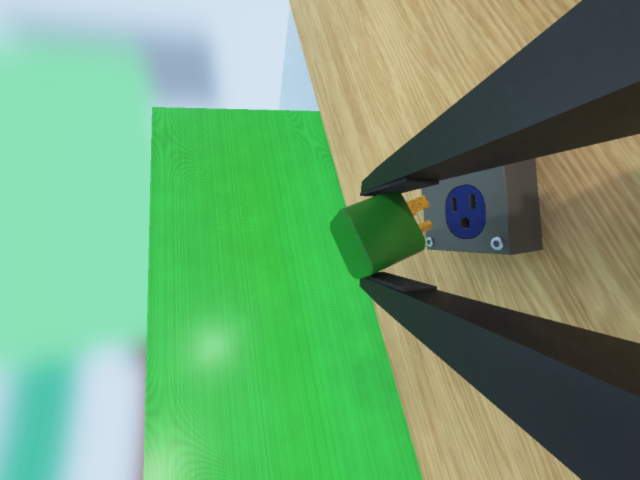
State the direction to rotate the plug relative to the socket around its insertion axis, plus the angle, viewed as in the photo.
clockwise, 15°
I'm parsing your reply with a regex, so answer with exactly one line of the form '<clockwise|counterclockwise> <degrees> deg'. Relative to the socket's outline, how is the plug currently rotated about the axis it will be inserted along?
counterclockwise 15 deg
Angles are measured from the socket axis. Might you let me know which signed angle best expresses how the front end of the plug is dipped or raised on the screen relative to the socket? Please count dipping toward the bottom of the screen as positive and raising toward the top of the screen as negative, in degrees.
-15°
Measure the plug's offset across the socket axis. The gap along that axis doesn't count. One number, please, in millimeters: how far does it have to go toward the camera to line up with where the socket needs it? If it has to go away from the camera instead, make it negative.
-1.7 mm
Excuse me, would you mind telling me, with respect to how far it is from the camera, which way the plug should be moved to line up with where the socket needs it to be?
Farther from the camera
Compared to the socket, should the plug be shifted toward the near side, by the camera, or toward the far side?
Toward the far side, 1.7 mm.
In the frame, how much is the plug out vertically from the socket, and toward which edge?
1.0 mm, toward the top edge
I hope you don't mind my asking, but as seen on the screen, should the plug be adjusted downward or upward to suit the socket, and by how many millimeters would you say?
Downward, 1.0 mm
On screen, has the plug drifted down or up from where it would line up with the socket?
Up
